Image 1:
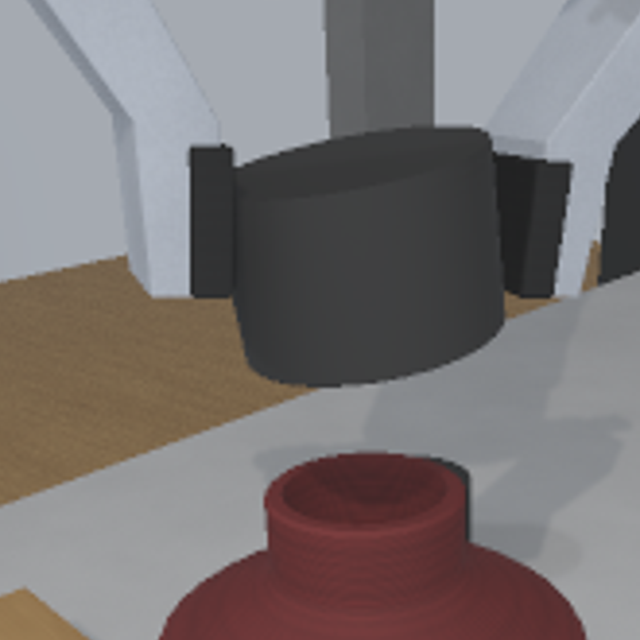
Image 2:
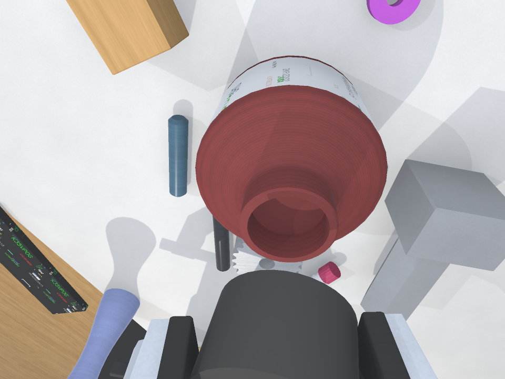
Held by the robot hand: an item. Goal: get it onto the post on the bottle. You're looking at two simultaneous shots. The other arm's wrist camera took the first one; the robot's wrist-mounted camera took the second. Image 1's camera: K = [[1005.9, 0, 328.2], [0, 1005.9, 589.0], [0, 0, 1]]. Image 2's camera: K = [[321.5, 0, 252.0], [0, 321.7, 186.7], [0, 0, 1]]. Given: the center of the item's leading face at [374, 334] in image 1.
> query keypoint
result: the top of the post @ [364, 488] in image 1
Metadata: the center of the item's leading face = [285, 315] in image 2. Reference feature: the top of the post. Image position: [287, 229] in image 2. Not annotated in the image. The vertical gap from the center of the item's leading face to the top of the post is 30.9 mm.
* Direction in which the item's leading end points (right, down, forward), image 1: [0.17, 0.83, 0.54]
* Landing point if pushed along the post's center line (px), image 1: [378, 505]

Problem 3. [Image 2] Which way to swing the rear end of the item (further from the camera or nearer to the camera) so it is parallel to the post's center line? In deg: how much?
Nearer, 1 deg

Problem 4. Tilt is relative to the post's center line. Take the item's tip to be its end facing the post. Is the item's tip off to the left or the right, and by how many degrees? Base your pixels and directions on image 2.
The right, 8°

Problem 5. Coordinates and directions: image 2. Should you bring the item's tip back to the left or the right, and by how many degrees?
The left, 8°
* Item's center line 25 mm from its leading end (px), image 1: [349, 176]
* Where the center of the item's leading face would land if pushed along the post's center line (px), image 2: [286, 244]
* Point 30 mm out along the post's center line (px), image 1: [359, 328]
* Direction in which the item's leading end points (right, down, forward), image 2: [0.23, -0.58, 0.78]
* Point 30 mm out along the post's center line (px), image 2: [287, 297]

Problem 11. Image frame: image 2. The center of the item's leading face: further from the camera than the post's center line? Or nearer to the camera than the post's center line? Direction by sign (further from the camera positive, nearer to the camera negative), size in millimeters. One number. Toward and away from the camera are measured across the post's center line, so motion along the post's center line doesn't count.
8.0

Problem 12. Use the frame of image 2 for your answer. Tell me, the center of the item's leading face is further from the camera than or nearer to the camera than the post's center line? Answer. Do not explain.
Further
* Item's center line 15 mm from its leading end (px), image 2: [277, 363]

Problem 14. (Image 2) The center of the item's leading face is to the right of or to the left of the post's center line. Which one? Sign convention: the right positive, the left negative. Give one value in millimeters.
-0.5

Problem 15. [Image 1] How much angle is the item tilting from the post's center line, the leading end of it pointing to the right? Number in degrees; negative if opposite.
7

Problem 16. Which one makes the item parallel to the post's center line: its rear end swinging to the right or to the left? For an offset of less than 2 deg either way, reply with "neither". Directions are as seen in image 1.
Right
